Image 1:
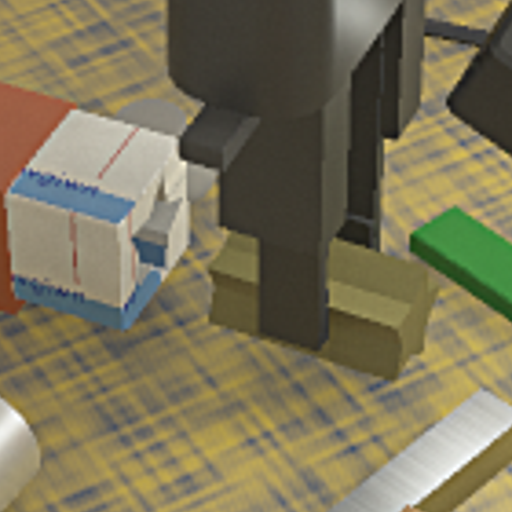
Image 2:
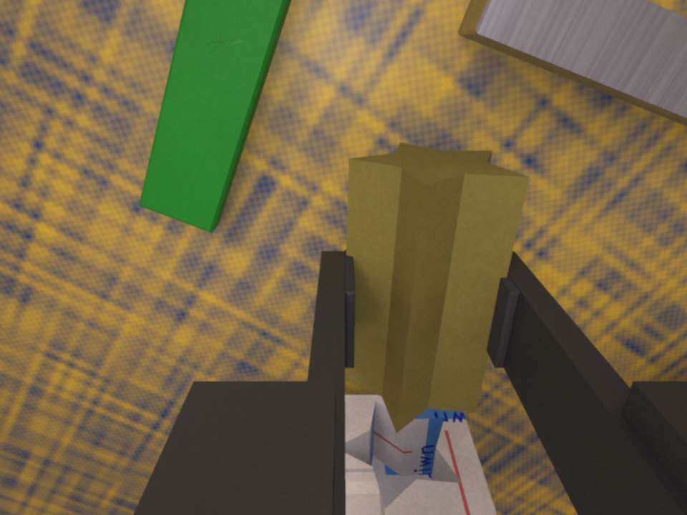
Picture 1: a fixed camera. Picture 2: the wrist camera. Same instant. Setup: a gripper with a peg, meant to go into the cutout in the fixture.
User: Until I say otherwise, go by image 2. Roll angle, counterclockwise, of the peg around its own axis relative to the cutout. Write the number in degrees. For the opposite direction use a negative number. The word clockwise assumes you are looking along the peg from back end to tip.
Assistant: 0
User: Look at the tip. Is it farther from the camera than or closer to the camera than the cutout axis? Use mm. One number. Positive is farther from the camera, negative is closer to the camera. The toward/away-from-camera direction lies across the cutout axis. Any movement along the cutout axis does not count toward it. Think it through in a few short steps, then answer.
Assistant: Image 2: tip at (410, 380), cutout at (400, 447)
Image 1: tip at (229, 264), cutout at (155, 236)
Let g be the gap along the axis, d the offset away from image 2's camera, and s the offset to the right in image 2
s ≈ 0.9 mm
In image 2 it looks 13.9 mm out along the axis: 0.63 g + 0.77 d = 13.9
In image 1 it looks 19.1 mm out along the axis: 0.94 g + 0.19 d - 0.29 s = 19.1
Solving: g = 20.3 mm, d = 1.4 mm
Final answer: 1.4
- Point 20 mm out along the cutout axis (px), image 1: (229, 258)
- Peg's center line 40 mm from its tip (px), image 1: (380, 312)
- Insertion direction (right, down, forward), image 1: [-0.91, -0.27, 0.30]
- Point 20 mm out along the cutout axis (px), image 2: (405, 385)
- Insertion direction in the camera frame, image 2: [0.00, 0.89, 0.45]
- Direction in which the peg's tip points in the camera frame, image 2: [-0.02, 0.89, 0.45]
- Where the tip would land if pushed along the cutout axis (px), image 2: (404, 444)
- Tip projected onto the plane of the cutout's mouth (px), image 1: (153, 241)
